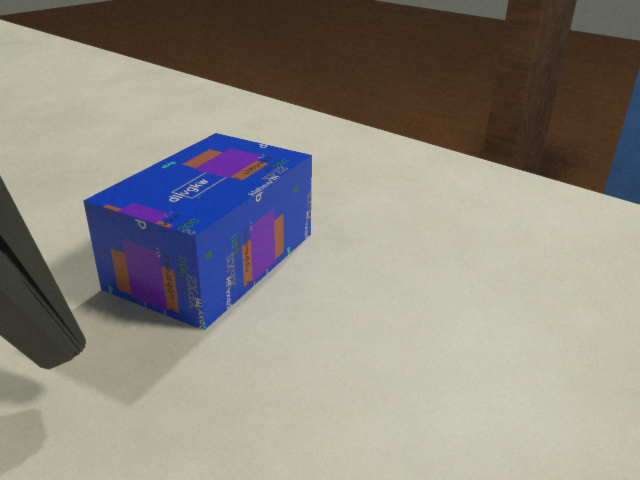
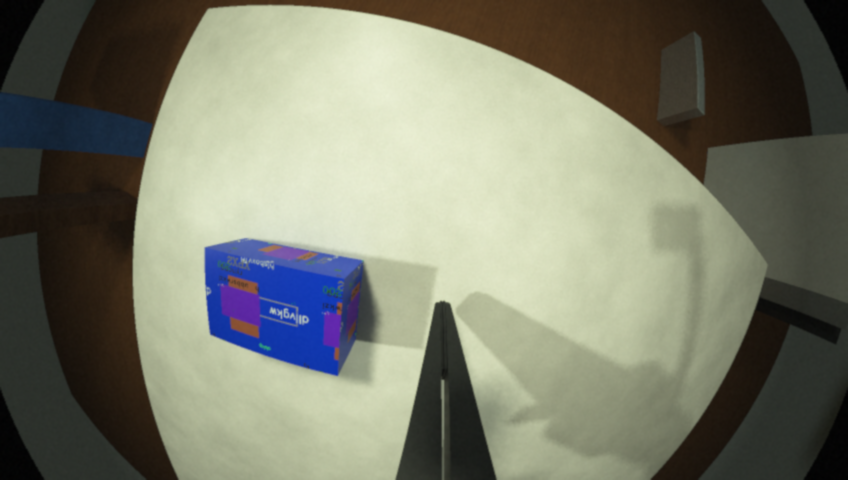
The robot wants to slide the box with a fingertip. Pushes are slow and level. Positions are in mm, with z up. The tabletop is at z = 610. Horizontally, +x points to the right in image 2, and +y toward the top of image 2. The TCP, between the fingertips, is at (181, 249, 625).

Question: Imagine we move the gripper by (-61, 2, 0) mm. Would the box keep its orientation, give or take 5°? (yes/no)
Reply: yes
